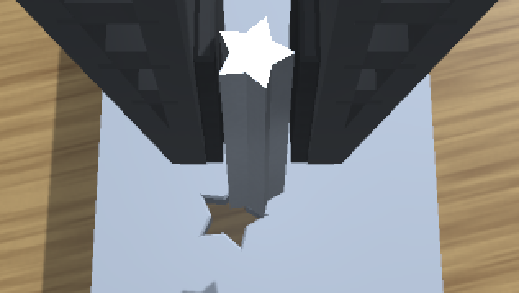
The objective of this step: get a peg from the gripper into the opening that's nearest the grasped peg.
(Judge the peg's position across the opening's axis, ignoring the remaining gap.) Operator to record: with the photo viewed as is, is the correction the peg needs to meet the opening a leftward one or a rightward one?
Leftward
